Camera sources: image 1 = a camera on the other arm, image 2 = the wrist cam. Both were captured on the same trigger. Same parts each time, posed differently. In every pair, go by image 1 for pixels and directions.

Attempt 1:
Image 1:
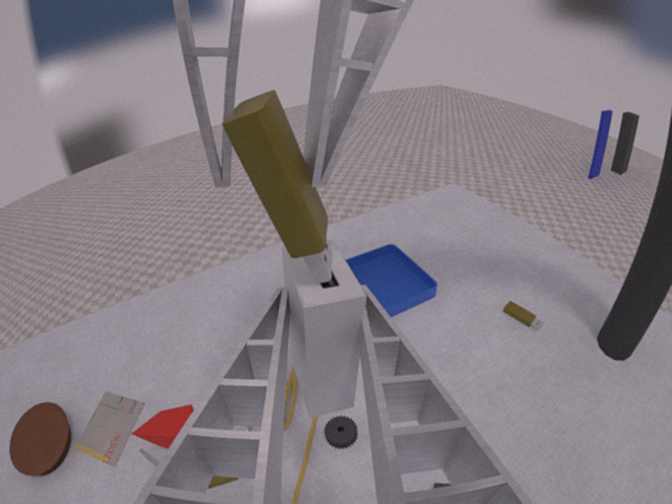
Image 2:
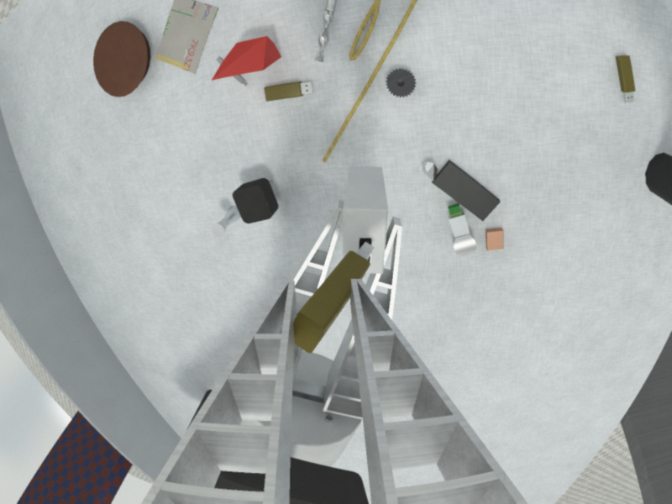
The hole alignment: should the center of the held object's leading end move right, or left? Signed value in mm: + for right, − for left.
+0.1
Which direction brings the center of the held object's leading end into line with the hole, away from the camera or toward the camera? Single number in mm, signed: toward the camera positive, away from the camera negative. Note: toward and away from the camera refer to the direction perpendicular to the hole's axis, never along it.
-0.1
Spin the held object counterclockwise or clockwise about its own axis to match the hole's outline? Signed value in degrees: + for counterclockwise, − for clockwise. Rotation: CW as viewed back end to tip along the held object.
+22
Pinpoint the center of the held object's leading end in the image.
(324, 267)

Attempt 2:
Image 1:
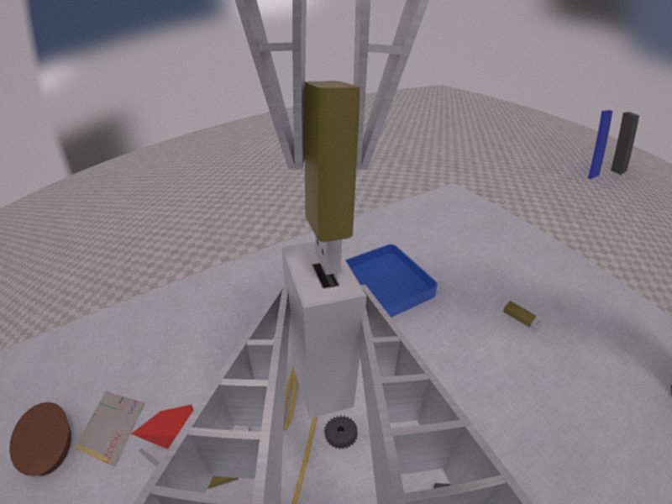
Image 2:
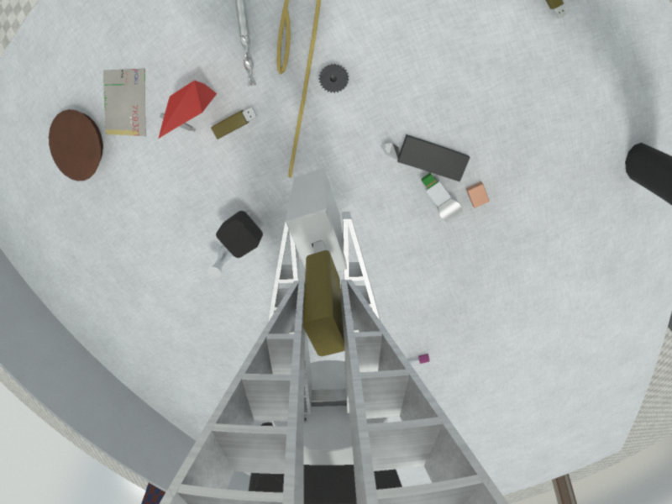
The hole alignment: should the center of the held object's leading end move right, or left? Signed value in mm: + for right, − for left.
-0.7
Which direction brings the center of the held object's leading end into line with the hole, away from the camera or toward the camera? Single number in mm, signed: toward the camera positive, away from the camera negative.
+2.2
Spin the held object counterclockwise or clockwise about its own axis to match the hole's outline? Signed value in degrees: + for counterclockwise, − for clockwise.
-1
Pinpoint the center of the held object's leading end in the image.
(327, 262)

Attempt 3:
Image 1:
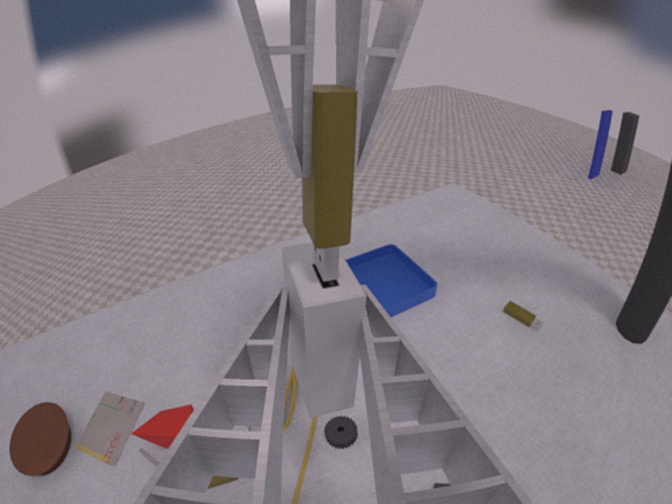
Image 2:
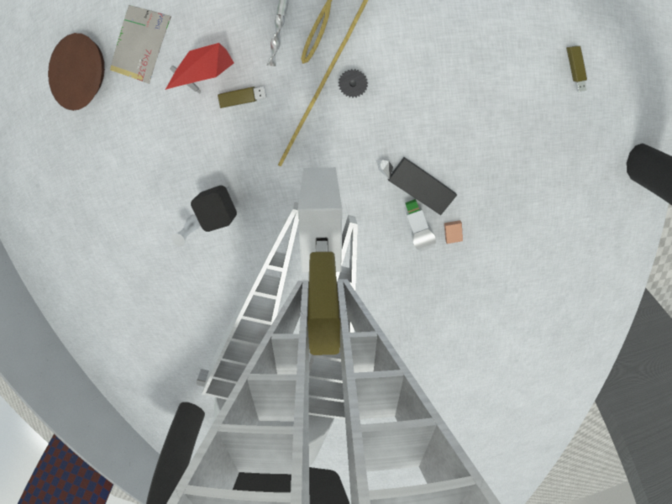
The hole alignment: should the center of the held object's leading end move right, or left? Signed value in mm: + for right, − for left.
0.0
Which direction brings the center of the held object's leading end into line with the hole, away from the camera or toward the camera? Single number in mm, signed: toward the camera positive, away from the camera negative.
0.0
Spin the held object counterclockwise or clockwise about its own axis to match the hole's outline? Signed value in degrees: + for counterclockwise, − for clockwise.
0
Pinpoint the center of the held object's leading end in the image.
(325, 268)

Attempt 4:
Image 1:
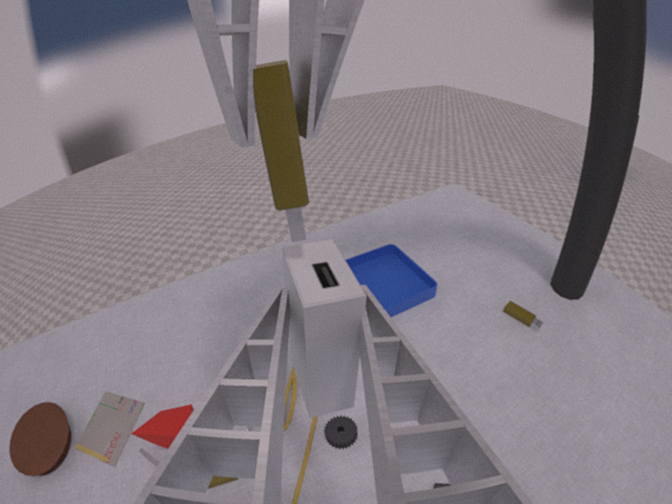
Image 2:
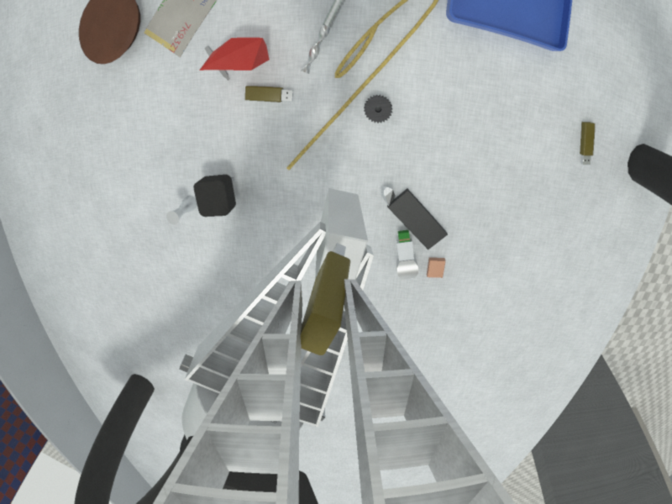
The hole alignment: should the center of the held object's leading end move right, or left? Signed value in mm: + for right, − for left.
+8.1
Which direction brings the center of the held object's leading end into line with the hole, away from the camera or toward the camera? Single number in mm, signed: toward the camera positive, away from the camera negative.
+12.0
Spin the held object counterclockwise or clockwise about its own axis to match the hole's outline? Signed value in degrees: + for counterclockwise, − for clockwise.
+9
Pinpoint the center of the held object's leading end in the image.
(297, 231)

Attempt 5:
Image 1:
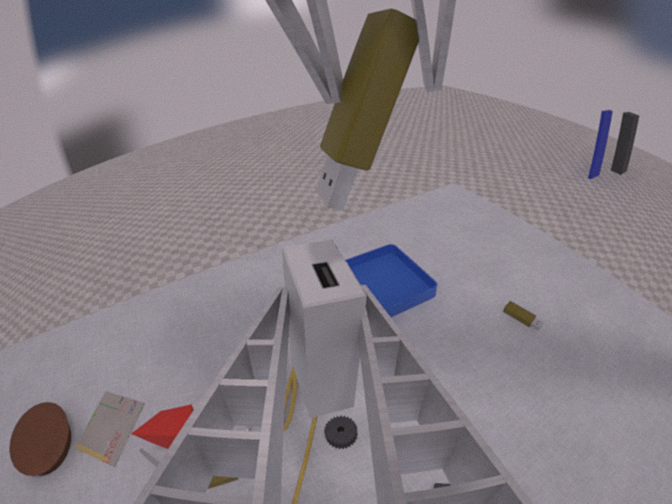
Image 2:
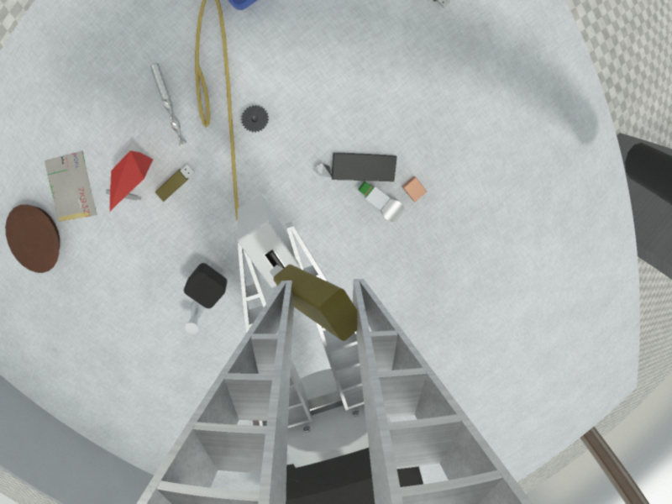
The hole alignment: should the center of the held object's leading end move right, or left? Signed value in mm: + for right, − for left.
-0.6
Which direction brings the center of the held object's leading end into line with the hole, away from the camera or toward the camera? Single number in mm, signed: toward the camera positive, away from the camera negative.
+2.1
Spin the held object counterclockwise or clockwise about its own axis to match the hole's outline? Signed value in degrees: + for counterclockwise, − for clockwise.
0
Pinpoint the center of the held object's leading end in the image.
(328, 200)

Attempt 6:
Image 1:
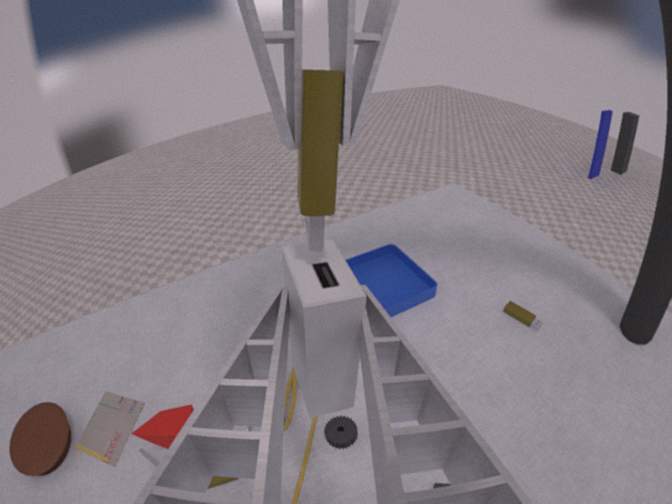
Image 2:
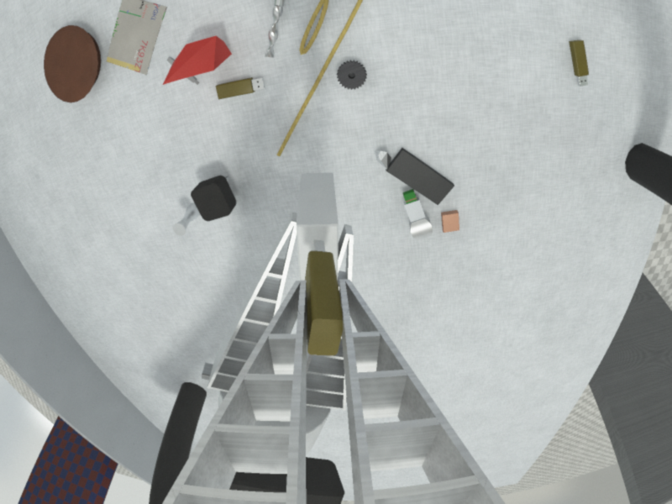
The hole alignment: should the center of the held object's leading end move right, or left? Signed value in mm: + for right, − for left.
+3.3
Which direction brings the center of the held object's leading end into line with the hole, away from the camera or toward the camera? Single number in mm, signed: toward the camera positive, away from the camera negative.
+9.0
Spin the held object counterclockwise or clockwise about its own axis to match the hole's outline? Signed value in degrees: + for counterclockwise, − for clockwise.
+9
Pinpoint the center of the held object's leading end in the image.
(314, 242)
